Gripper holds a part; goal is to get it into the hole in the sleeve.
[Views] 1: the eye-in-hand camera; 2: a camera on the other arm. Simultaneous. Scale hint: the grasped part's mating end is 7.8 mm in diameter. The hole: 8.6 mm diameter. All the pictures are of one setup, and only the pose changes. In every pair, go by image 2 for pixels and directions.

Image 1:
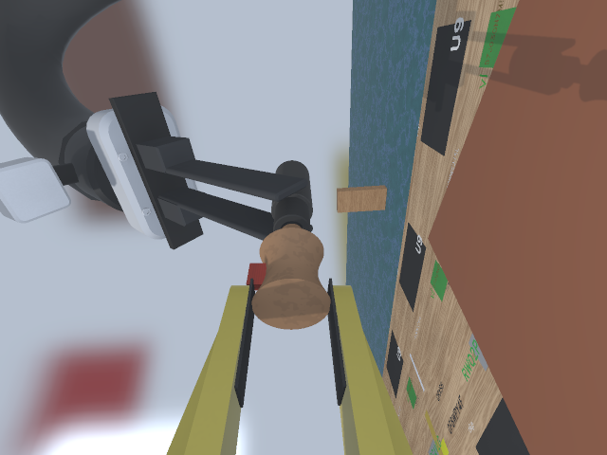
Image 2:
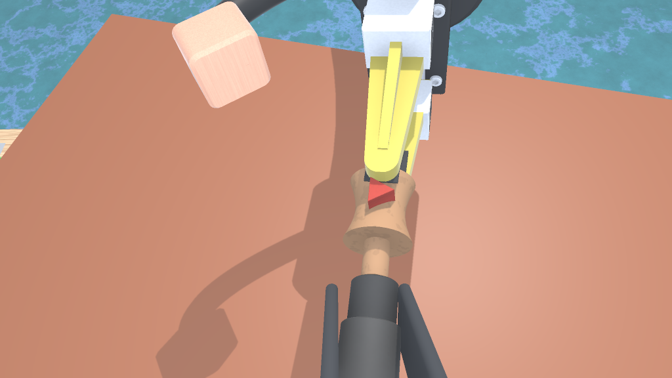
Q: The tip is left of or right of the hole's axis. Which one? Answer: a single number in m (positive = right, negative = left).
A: 0.000
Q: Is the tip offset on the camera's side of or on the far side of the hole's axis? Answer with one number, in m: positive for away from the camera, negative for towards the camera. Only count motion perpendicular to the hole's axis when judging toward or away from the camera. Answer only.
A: 0.000

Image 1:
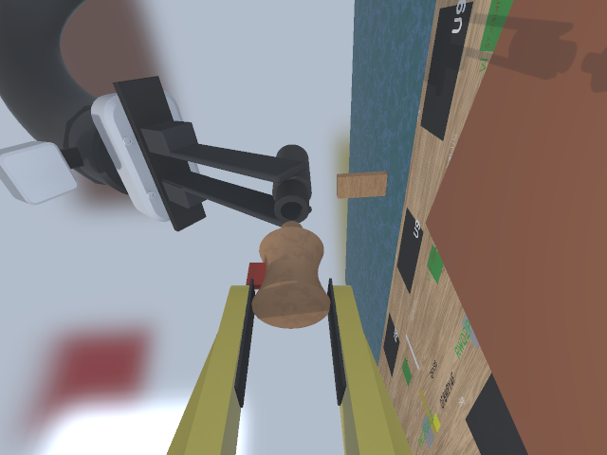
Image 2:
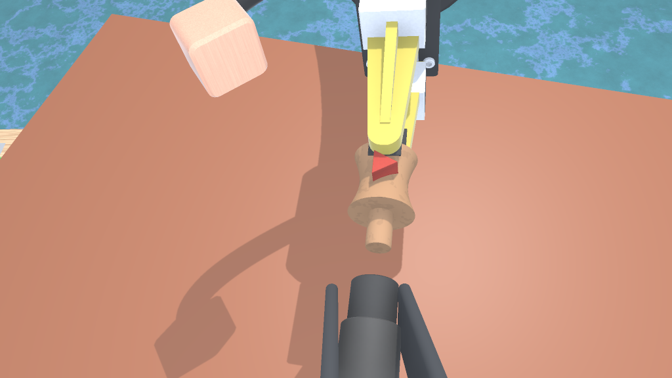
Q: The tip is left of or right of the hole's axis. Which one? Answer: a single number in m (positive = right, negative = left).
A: 0.000
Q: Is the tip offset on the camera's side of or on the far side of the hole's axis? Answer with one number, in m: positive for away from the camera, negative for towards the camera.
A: 0.000

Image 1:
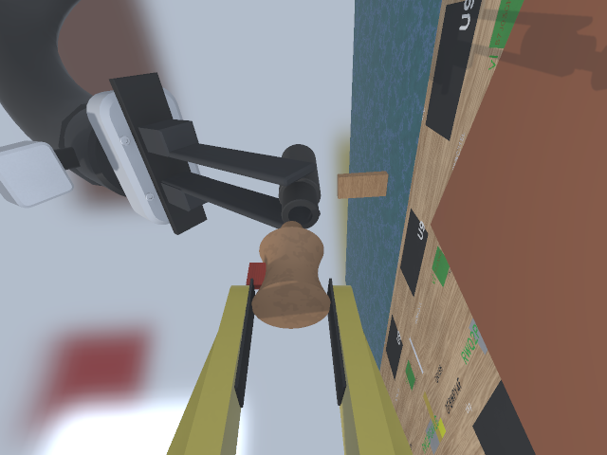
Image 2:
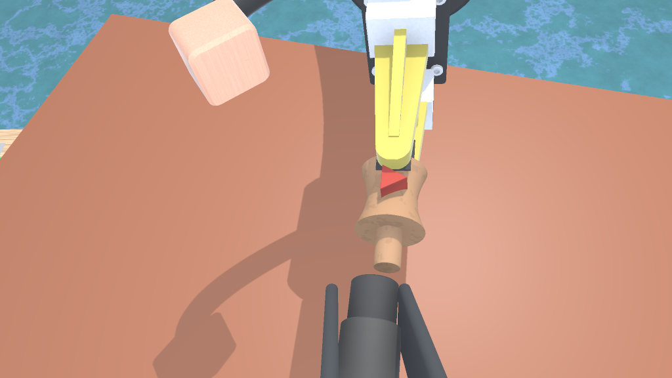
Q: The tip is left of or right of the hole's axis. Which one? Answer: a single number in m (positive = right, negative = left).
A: 0.003
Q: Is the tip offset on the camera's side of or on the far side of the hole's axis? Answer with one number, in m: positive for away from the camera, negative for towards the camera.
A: -0.003

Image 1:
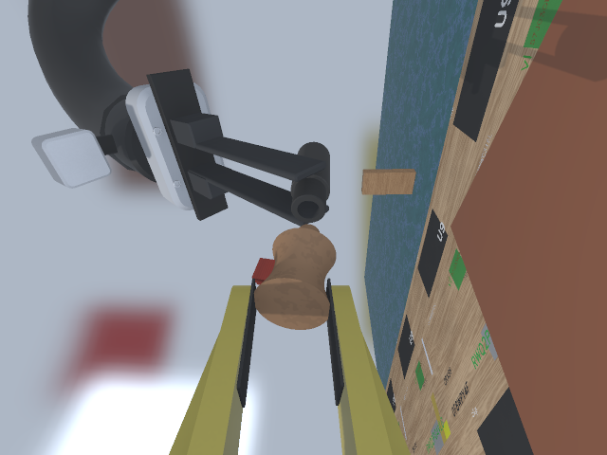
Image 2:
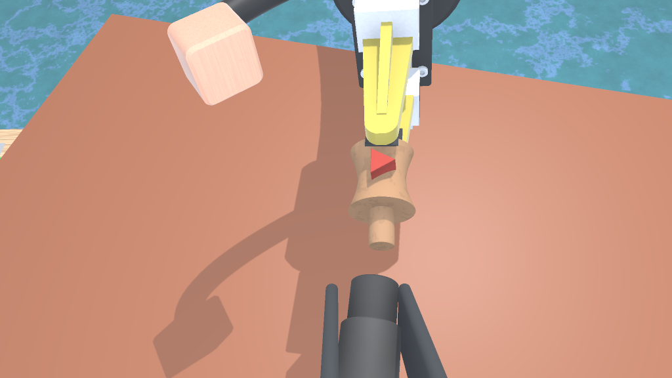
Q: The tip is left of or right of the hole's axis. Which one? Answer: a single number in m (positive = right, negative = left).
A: 0.001
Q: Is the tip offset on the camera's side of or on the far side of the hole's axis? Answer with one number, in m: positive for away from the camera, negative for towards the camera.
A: 0.001
